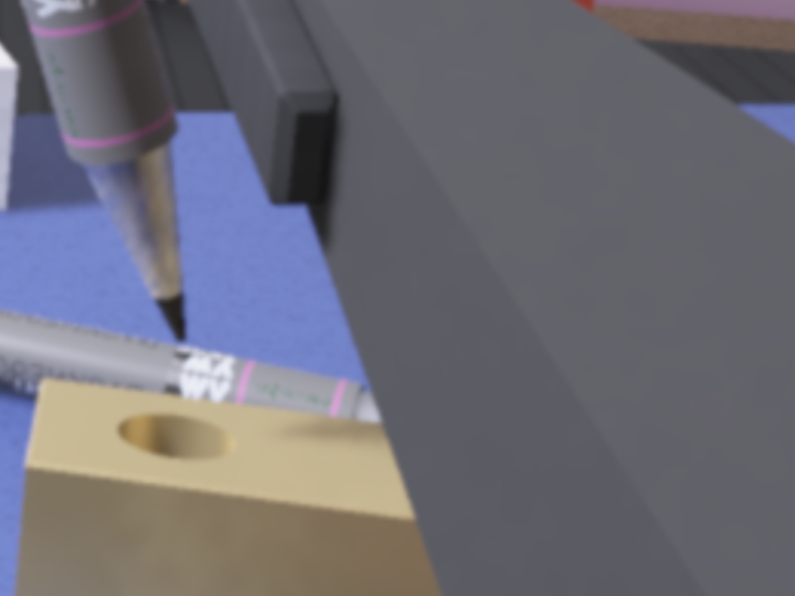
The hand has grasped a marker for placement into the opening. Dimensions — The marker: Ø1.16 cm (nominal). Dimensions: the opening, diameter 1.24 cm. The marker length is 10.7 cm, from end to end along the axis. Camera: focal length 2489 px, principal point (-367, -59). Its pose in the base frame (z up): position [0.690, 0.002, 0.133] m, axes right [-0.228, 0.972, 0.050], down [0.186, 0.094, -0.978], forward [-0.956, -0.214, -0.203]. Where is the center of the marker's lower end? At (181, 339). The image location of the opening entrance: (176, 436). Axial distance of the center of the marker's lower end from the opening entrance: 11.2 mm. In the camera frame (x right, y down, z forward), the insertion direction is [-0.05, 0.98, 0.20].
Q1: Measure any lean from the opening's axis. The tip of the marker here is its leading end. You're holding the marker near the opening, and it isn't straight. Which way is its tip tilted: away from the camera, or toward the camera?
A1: away

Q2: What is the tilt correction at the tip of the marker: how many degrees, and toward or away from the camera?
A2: 10° toward the camera

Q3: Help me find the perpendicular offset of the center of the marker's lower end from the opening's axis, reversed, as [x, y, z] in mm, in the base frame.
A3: [-1.1, 0.4, 0.0]

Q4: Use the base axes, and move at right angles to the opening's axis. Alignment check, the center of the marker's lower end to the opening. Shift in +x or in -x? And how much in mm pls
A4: -x, 1.1 mm

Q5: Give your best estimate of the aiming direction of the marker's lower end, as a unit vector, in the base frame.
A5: [-0.15, 0.33, -0.93]

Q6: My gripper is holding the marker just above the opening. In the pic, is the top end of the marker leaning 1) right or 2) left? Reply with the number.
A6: 2

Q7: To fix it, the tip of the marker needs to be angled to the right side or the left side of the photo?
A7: It needs to be angled to the left side.

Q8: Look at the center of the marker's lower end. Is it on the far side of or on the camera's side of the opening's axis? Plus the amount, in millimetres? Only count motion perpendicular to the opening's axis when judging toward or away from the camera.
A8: Camera's side, 1.1 mm

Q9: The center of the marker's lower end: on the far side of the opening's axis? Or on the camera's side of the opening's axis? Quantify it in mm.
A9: Camera's side, 1.1 mm

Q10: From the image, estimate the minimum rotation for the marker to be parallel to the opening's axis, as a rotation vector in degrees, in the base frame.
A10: [-19, -9, 0]
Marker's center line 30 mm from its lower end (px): (107, 83)
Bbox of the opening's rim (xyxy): [117, 413, 235, 460]
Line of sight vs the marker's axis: 63 degrees
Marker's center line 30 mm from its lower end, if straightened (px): (209, 63)
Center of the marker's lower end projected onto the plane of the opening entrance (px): (171, 439)
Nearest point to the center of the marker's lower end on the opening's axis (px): (186, 336)
